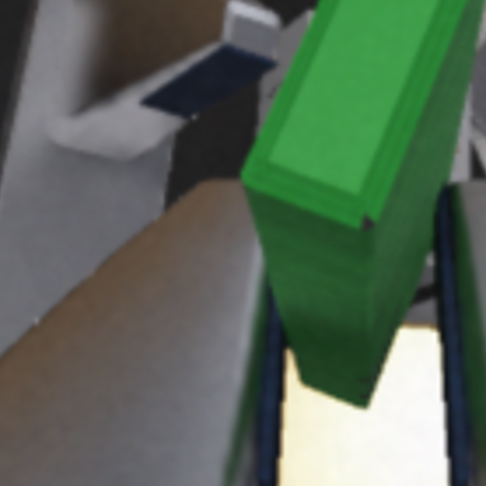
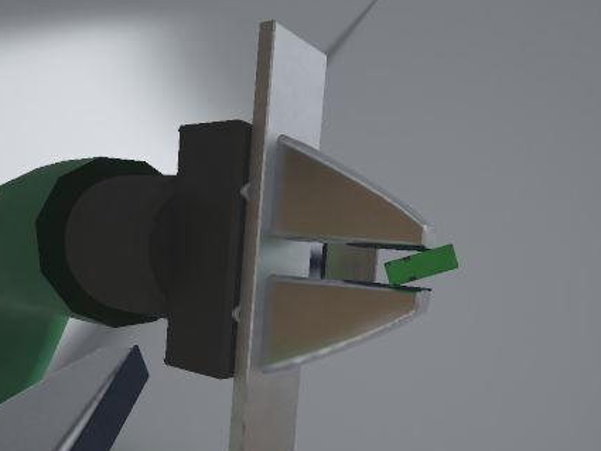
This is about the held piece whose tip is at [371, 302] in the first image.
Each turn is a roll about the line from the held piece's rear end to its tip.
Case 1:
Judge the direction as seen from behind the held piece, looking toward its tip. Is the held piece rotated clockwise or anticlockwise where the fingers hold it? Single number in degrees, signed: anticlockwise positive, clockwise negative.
-22
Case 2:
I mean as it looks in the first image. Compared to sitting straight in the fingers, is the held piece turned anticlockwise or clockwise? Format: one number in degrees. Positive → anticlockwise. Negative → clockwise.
-22
